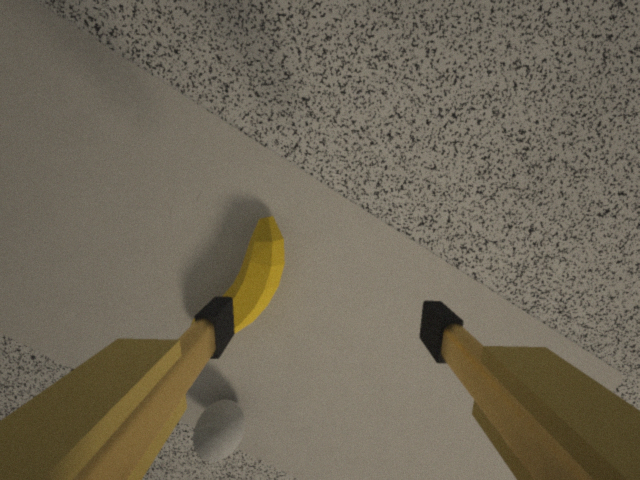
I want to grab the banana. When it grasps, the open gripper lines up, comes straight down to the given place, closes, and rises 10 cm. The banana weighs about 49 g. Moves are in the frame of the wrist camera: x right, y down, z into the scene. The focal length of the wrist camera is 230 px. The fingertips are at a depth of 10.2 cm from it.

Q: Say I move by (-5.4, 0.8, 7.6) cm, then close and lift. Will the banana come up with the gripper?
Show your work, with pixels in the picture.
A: Open fingertips: (200, 293) and (307, 295)
Their height above the table: 0.6 cm
Way in: clear.
The fingers overlap it by 2.0 cm from their tips.
Width at the pads: 4.5 cm
Once gripped, the pads press on it about 5° from head-on.
Weight: about 49 g
Center of mass: (245, 290), 0.6 cm horizontally from the middle of where it's gripped
The pads can hold that.
Answer: Yes

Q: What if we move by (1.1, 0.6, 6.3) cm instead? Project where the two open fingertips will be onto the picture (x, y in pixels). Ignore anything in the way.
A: (281, 294) and (396, 297)

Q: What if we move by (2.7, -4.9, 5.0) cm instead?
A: (303, 217) and (428, 219)
